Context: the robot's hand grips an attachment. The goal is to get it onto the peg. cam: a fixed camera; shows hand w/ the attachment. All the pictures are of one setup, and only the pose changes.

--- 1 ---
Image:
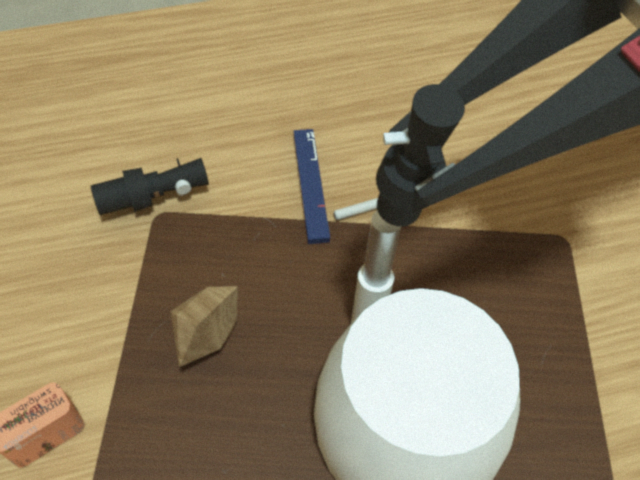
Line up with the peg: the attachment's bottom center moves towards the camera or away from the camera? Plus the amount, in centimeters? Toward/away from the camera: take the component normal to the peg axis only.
0.24 cm away

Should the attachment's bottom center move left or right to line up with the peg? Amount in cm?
0.46 cm left

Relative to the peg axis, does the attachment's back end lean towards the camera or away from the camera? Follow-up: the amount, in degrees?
6° towards
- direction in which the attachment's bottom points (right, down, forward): [-0.09, 0.45, 0.89]

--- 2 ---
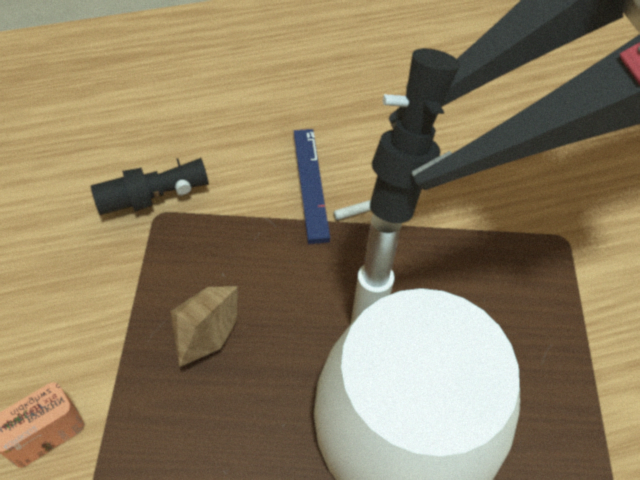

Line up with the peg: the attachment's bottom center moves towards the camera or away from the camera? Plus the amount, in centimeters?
0.36 cm away

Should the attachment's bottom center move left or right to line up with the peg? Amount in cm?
0.12 cm left

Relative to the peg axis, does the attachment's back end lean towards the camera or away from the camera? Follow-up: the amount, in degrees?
19° away
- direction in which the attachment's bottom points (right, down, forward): [-0.17, 0.77, 0.62]
